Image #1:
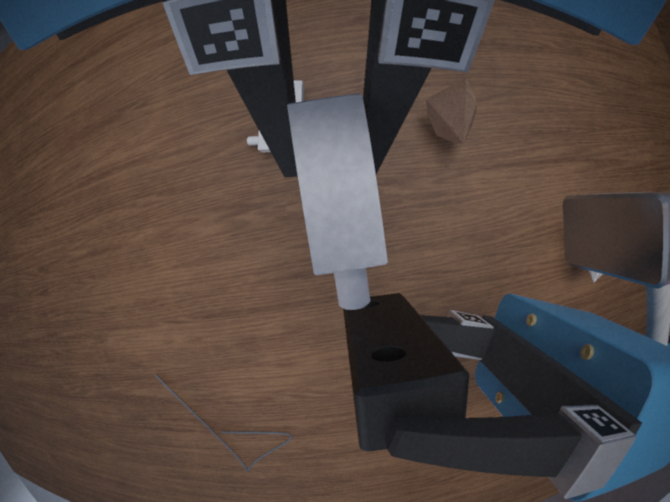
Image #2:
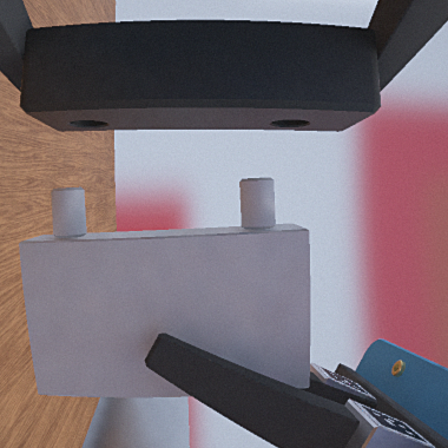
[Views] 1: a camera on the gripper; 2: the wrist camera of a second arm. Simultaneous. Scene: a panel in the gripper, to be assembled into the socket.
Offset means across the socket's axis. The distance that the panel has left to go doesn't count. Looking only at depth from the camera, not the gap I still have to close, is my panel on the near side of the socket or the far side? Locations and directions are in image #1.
It's on the far side.
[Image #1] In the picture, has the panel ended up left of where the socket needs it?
Yes
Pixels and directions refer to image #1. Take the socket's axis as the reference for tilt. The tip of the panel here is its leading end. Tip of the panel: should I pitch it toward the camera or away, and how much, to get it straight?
Toward, 3°
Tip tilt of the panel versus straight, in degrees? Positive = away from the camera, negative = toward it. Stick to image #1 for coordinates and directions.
+3°
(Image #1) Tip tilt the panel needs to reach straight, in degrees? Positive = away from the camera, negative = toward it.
-3°
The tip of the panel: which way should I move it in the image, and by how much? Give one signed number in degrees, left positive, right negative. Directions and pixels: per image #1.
2°
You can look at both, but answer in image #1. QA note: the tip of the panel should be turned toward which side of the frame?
Left
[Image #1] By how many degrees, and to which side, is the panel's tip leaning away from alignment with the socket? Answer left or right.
2 degrees, right
